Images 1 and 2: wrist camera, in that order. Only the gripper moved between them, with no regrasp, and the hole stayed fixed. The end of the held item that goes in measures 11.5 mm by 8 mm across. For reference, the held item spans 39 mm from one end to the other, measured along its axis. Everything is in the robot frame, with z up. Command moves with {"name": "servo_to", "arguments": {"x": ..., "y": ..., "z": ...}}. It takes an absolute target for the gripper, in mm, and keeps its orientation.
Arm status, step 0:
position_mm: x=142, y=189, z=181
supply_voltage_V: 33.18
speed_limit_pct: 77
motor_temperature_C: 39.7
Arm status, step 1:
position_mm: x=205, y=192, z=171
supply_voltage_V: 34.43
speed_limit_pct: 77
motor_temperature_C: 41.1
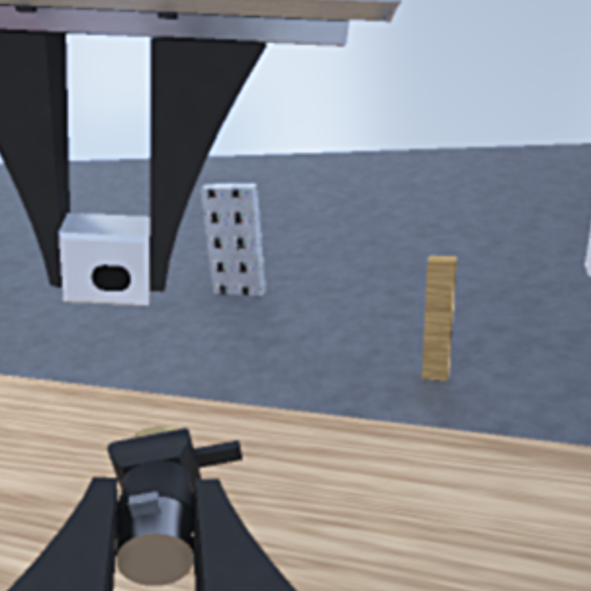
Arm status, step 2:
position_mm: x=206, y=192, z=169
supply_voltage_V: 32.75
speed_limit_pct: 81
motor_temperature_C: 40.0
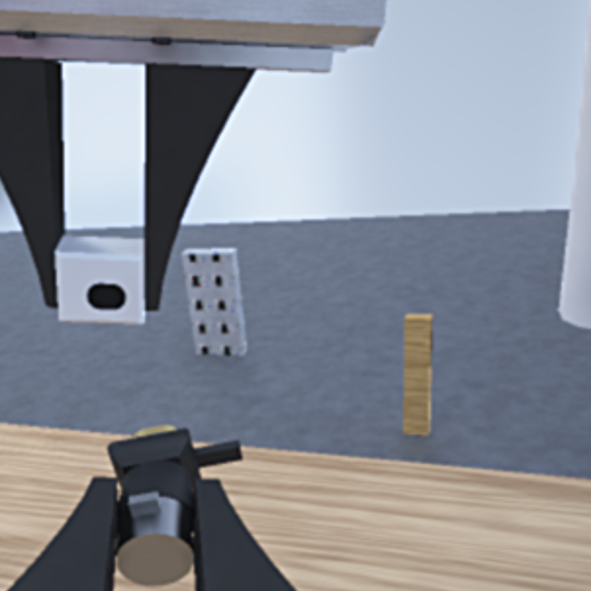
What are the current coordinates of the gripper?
x=206, y=192, z=169
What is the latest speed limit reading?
81%
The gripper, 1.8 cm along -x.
{"name": "servo_to", "arguments": {"x": 188, "y": 192, "z": 169}}
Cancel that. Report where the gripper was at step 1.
x=205, y=192, z=171
